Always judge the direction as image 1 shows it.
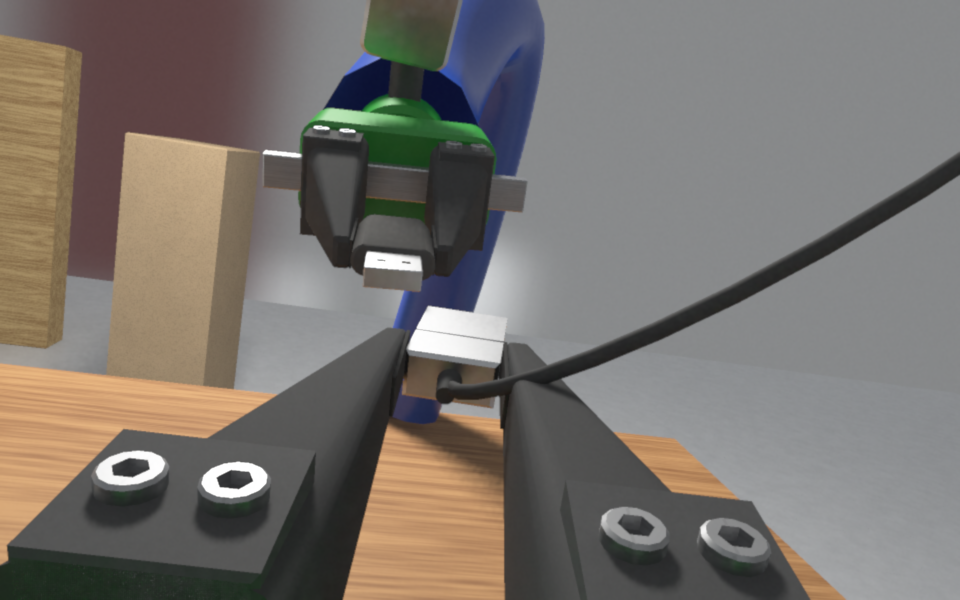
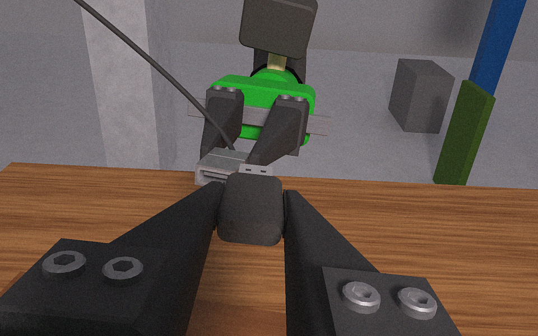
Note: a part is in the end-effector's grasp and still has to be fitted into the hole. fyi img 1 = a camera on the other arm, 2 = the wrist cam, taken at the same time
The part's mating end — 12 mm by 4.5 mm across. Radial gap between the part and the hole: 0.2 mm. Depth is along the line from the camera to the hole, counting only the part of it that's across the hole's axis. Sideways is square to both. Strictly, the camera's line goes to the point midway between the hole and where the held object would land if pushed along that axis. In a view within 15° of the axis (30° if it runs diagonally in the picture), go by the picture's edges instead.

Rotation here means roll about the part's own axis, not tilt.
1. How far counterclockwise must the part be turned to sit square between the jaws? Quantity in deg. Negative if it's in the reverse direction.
0
